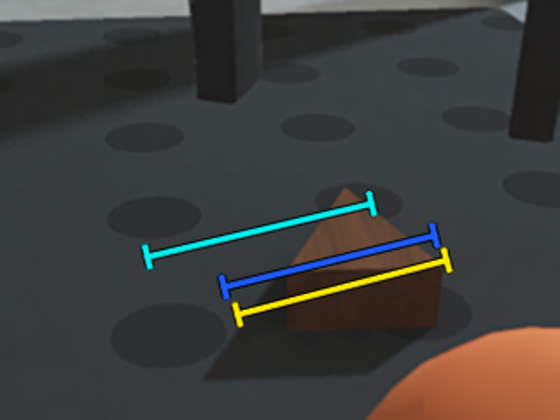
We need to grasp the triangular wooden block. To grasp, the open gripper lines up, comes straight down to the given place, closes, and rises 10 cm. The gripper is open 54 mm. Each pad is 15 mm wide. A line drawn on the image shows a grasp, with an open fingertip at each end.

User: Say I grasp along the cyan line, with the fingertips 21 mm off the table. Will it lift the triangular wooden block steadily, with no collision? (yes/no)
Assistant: no
